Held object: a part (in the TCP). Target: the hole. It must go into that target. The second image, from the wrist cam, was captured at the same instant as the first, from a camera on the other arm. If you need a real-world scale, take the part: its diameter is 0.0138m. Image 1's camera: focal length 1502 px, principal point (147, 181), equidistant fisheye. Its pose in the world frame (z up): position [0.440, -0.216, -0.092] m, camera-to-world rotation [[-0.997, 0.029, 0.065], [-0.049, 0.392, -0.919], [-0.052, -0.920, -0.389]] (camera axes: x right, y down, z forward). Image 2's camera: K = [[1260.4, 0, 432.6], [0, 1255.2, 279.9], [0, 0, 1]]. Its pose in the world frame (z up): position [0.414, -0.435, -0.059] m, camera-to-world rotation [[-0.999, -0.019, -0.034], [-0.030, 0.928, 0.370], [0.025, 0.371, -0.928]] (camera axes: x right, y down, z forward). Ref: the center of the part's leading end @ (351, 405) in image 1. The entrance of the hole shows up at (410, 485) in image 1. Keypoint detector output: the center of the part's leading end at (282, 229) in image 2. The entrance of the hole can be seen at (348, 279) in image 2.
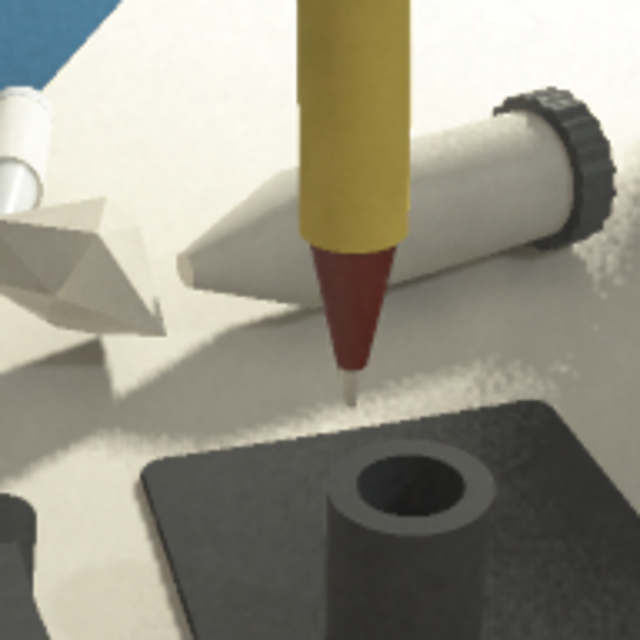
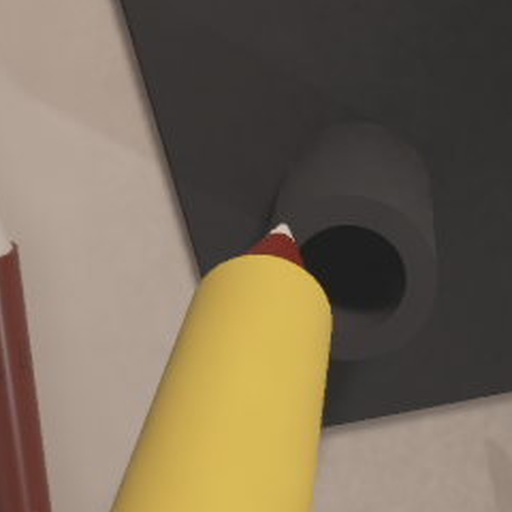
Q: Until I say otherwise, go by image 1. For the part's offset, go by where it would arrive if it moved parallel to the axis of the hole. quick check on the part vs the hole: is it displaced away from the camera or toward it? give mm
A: away from the camera, 8.1 mm
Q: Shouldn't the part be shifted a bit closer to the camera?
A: Yes
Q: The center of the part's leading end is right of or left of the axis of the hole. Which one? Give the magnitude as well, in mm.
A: left, 8.2 mm
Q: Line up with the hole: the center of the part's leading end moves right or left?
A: right
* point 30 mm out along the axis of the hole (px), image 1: (418, 279)
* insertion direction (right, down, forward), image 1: [0.05, 0.92, 0.39]
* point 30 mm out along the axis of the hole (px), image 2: (337, 389)
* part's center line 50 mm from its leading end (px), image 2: (230, 445)
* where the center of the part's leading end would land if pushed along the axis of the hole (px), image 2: (287, 210)
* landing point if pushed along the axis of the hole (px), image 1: (350, 449)
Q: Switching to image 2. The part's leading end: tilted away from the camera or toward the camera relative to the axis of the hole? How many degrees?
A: toward, 0.4°
